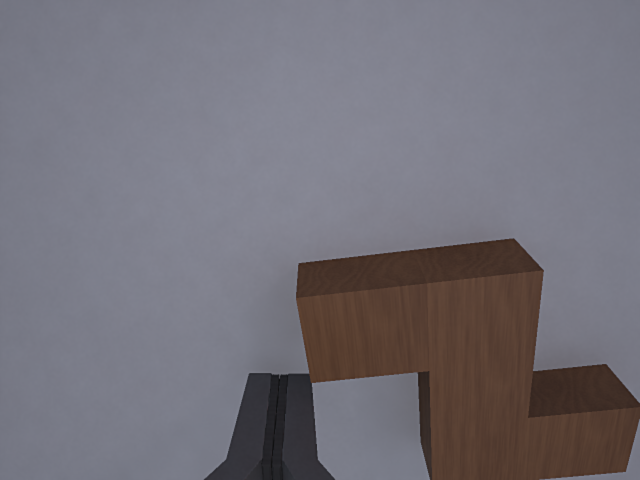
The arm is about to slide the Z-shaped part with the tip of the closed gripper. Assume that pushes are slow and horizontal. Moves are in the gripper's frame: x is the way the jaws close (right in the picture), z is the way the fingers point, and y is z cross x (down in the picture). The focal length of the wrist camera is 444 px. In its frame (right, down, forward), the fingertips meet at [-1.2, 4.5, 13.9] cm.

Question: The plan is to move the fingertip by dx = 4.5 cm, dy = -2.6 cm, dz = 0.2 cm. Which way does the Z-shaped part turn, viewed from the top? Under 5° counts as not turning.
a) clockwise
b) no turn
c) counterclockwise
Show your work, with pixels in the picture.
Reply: The push goes from [280, 384] to [432, 318].
In the picture, it goes mostly right.
The center of mass is at [470, 372]. Projected to the push's height, it's at [466, 364].
The push's line passes above the center of mass.
Pushing right, above the center of mass, turns it clockwise.
Answer: a
